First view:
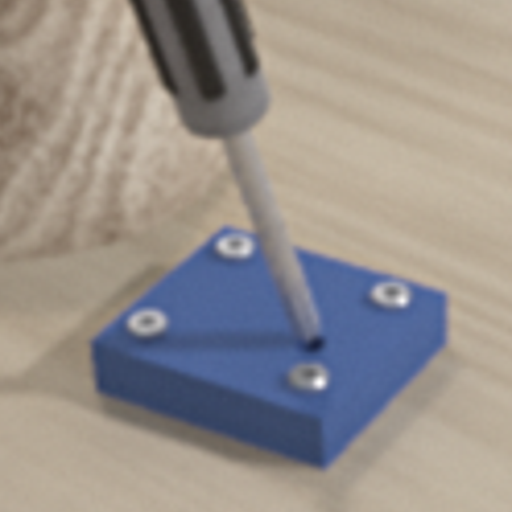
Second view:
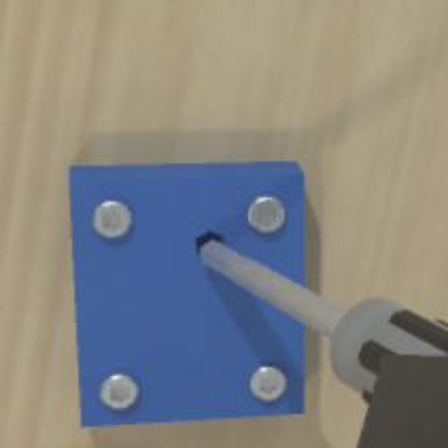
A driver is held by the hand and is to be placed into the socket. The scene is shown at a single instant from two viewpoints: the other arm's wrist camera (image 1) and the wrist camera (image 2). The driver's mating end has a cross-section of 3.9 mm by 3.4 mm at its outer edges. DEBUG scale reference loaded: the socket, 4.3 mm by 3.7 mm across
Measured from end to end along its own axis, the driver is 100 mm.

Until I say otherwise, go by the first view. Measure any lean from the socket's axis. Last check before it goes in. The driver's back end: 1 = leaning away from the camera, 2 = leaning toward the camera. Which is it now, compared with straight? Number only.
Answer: 2
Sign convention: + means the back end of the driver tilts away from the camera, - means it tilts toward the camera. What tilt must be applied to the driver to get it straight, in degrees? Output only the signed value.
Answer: +16
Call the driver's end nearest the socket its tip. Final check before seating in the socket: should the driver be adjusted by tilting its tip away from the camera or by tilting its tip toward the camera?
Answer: It should be adjusted by tilting its tip 16° toward the camera.
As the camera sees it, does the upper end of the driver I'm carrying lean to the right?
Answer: No
